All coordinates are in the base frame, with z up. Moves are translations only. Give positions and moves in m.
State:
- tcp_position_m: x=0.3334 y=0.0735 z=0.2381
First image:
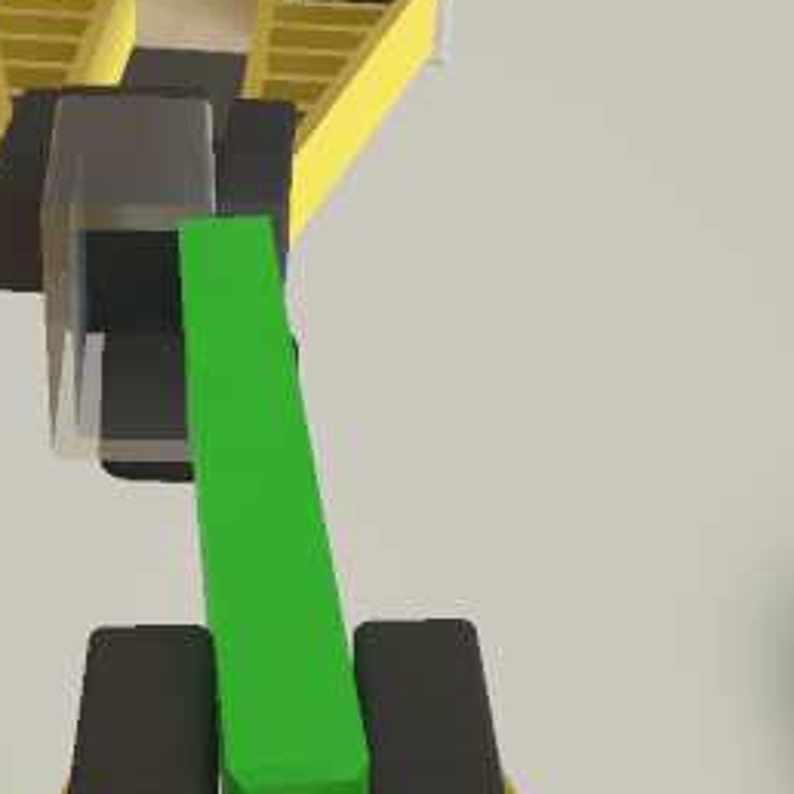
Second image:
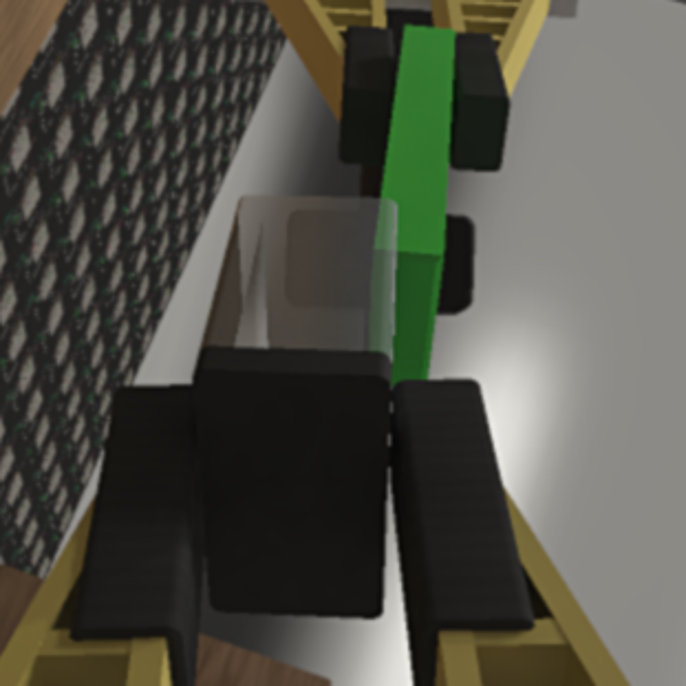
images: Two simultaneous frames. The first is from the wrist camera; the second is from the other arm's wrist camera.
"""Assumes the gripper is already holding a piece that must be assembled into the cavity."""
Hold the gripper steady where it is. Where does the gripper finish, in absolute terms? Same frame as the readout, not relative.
x=0.3334 y=0.0735 z=0.2381
